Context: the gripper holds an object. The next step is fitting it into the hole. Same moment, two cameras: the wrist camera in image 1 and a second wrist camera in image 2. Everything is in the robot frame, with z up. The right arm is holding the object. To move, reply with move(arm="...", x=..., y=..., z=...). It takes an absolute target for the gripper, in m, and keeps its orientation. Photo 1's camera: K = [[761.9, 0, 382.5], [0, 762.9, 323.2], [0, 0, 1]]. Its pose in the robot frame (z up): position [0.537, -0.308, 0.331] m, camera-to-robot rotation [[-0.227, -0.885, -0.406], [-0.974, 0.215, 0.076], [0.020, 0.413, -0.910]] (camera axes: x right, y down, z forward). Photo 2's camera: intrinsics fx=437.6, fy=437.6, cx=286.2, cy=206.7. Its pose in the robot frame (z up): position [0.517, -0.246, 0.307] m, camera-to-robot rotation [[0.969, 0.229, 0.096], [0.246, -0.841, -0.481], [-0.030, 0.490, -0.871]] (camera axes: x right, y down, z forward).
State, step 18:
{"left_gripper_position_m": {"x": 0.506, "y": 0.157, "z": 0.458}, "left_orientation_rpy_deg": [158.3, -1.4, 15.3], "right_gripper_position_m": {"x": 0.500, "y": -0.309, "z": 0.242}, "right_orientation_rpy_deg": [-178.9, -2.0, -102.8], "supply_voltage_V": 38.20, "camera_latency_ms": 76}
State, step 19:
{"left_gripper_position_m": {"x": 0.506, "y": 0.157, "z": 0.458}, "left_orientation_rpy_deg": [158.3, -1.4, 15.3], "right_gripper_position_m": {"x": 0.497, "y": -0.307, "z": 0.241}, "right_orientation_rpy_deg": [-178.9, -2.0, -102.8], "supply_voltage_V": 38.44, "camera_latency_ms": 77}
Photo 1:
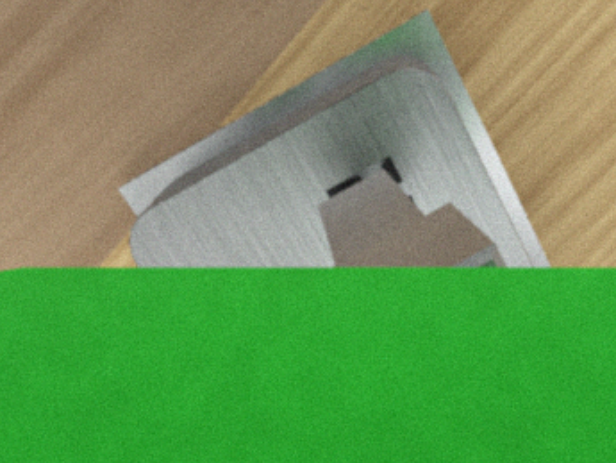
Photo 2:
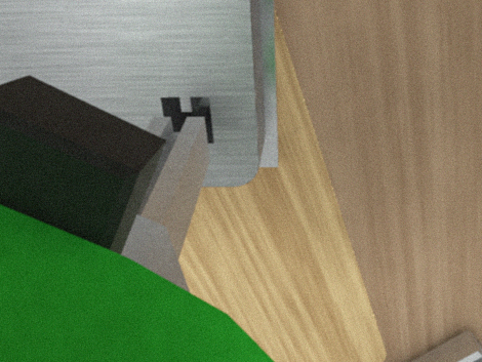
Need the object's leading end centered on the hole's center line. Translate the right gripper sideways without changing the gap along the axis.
move(arm="right", x=0.495, y=-0.308, z=0.241)
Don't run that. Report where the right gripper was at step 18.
{"x": 0.500, "y": -0.309, "z": 0.242}
